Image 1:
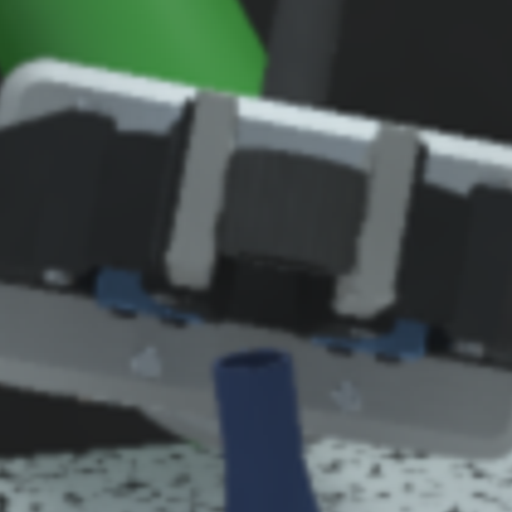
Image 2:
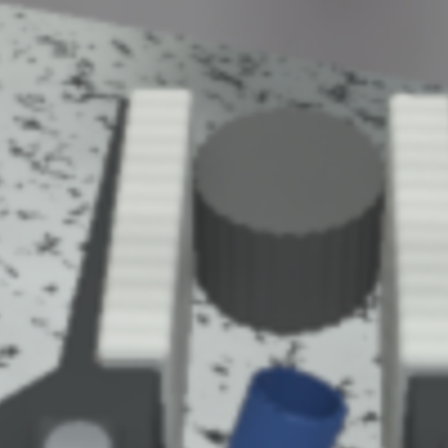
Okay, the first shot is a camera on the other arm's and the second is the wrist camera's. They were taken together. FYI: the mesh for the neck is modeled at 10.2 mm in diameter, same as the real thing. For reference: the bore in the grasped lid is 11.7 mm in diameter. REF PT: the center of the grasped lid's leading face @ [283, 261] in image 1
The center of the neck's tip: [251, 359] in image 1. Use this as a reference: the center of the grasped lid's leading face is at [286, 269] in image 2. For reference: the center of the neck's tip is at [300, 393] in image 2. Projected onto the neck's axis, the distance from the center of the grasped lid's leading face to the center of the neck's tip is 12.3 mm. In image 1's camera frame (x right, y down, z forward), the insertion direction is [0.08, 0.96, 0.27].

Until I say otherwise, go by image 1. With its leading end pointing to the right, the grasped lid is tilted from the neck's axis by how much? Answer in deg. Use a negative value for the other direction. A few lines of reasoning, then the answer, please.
Leading end at [283, 261]
10 mm back along its center line: [296, 183]
If it were straight, that would be at [273, 183]
The difference has a component of 23.6 px to the right
At about 8.14 px/mm, that's 23.6 / 8.14 = 2.9 mm
Its rear end leans asin(2.9 / 10) = 17° that way, so its leading end points to the left
So: -17
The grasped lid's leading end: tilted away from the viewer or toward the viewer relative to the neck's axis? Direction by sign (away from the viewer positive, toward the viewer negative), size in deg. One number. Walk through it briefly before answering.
If it were straight, the grasped lid would be seen about 77° from end-on
It's seen about 95° from end-on
Its rear end leans 95 - 77 = 18° away from the viewer, so its leading end points toward the viewer
So: -18
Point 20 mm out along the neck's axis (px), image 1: [232, 205]
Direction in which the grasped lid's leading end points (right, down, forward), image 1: [-0.16, 0.98, -0.08]
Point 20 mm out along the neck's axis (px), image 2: [367, 214]
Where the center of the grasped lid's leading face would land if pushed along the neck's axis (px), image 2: [247, 378]
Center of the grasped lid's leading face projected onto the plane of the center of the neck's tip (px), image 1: [294, 355]
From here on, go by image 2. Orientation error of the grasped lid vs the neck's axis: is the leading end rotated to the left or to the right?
Right
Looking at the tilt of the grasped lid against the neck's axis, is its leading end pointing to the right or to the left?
Right
